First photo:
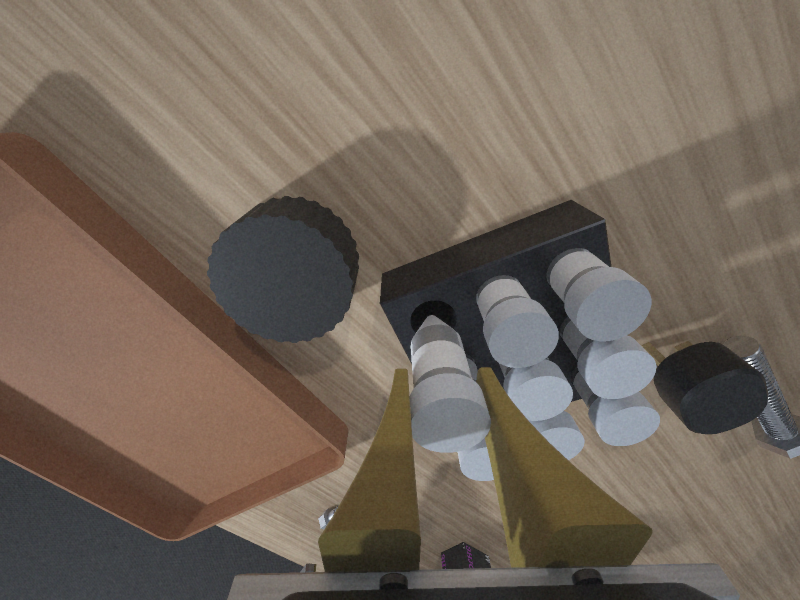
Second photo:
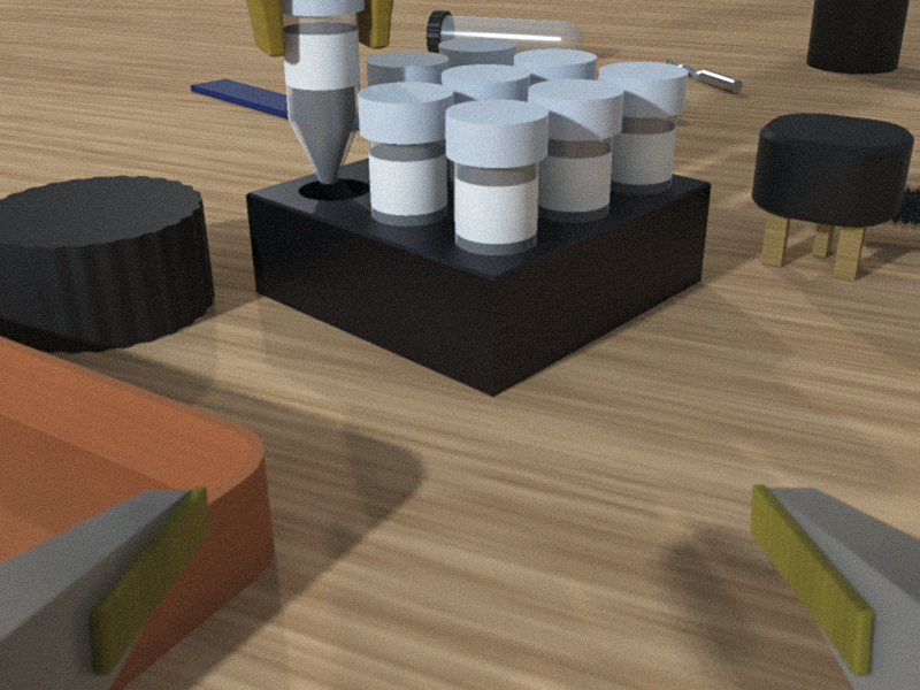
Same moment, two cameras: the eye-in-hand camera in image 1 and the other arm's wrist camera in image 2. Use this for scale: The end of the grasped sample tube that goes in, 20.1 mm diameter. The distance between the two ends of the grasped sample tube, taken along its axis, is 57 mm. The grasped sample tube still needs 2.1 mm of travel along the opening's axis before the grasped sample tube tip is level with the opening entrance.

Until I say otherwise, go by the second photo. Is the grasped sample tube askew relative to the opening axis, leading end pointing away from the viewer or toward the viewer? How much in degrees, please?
0 degrees
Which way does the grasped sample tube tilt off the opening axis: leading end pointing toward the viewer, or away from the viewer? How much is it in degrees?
0 degrees
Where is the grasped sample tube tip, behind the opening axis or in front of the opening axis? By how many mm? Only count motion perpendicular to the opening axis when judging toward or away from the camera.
behind, 1 mm
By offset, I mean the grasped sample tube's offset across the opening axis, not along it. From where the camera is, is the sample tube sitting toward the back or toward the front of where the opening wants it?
back
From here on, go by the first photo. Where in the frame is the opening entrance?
(433, 320)
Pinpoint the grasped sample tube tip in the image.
(431, 320)
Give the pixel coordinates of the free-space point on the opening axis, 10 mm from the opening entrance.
(435, 333)
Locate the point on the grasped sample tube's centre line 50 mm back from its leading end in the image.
(447, 408)
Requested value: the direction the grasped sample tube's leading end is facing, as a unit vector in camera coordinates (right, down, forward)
[-0.02, -0.51, 0.86]
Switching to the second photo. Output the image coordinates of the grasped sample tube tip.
(328, 181)
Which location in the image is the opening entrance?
(334, 189)
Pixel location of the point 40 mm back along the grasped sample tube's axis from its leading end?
(320, 36)
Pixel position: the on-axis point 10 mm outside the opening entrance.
(332, 155)
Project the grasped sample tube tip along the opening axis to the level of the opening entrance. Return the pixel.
(329, 188)
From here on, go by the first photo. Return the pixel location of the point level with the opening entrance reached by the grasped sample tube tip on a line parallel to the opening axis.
(431, 317)
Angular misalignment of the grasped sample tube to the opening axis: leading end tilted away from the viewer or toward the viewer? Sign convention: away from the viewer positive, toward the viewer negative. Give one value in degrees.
-1
